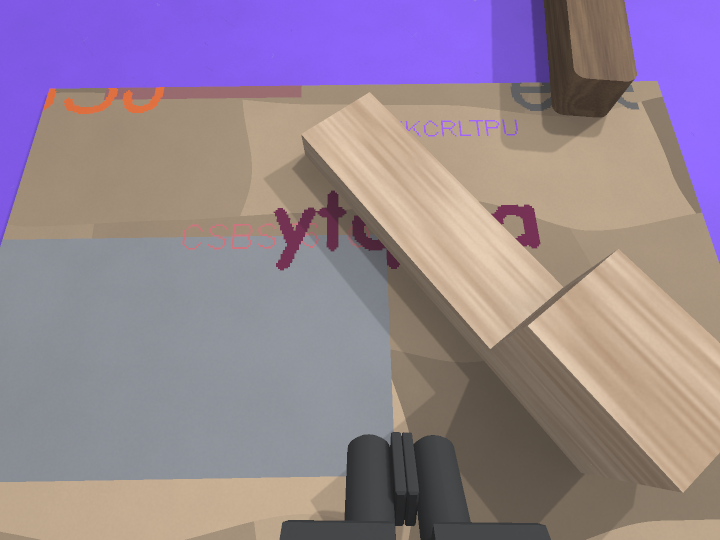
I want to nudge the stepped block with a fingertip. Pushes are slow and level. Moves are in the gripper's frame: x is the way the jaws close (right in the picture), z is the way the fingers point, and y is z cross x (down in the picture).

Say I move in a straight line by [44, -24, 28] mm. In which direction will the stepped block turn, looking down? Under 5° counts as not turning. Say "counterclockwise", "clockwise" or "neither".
counterclockwise

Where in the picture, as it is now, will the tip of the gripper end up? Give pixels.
[553, 306]
